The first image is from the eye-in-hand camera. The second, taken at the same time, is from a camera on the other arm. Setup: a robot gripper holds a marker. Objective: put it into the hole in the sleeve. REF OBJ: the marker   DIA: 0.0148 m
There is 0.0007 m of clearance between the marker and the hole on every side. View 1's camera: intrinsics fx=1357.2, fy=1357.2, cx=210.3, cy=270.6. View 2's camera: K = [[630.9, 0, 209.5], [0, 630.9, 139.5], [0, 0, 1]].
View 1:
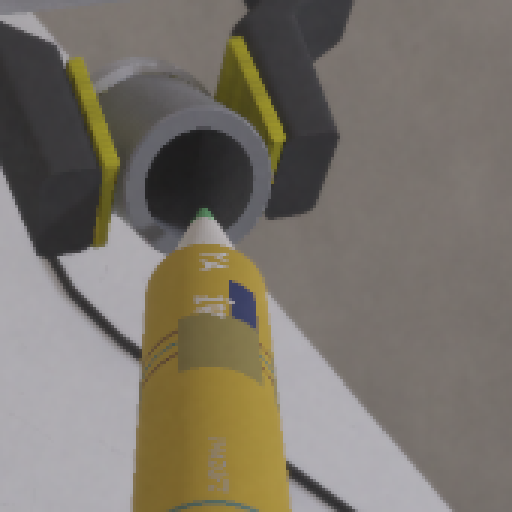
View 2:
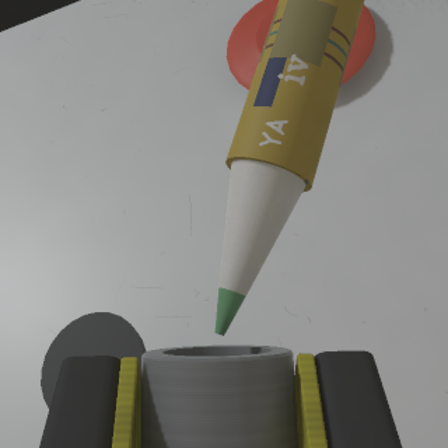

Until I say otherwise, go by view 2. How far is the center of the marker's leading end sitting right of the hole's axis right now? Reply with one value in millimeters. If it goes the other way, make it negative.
0
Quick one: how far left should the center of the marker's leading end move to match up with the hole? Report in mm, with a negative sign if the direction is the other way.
0
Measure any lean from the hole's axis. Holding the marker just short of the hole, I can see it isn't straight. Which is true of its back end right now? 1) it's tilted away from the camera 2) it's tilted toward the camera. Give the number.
1
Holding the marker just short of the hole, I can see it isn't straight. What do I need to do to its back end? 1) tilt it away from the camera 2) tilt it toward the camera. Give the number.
2
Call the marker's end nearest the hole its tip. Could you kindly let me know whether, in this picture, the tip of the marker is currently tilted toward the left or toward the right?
The tip is tilted toward the left.
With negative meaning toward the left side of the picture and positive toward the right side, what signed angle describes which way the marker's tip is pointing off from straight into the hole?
-19°
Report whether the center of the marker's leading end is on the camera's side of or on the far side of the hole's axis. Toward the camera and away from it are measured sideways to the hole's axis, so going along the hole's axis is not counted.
Far side
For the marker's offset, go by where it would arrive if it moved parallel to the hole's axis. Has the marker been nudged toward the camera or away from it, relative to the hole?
Away from it
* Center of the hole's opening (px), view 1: [199, 185]
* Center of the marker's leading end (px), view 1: [203, 213]
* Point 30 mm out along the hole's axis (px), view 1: [282, 250]
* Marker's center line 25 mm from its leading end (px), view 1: [205, 293]
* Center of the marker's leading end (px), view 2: [219, 334]
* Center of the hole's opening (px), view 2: [217, 350]
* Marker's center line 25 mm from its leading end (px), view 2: [265, 183]
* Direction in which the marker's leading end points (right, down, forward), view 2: [-0.31, 0.90, -0.30]
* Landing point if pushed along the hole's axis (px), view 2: [219, 348]
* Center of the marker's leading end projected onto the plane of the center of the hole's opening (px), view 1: [198, 208]
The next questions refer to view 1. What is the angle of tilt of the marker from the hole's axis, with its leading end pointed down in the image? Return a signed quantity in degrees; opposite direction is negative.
-6
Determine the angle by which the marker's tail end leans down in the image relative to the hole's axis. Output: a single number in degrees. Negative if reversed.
+6
